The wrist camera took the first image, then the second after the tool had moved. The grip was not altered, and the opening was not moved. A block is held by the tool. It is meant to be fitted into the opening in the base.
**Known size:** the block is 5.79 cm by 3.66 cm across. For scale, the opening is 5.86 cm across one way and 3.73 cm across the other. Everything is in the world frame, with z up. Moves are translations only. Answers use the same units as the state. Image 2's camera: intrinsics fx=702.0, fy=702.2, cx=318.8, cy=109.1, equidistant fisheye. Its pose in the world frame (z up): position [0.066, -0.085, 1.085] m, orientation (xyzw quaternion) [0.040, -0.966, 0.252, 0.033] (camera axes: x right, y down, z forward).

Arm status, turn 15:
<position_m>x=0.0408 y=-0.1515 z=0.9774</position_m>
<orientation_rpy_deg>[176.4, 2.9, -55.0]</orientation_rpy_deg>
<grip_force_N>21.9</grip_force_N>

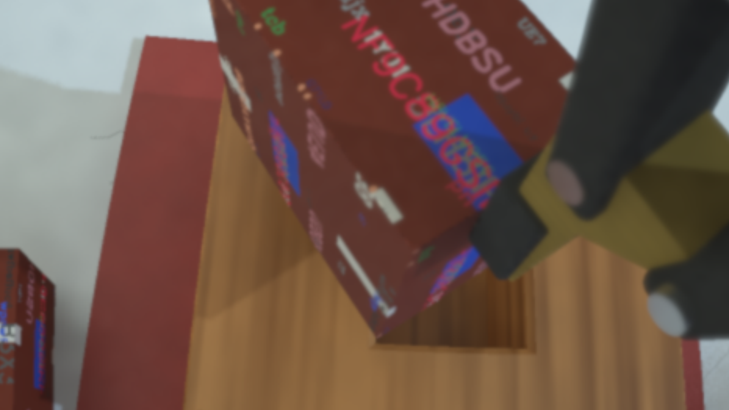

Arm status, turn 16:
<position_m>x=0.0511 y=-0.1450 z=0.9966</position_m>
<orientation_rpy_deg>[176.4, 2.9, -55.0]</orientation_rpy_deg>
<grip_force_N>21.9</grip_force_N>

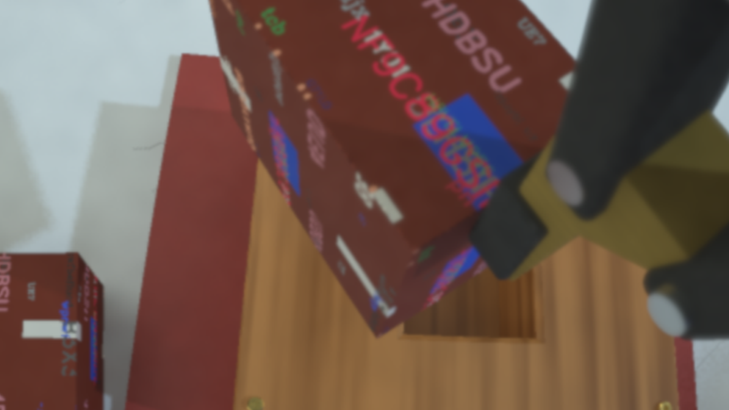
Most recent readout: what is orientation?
[176.4, 2.9, -55.0]
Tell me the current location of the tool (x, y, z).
x=0.0511 y=-0.1450 z=0.9966
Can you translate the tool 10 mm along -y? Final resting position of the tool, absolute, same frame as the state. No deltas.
x=0.0511 y=-0.1550 z=0.9966
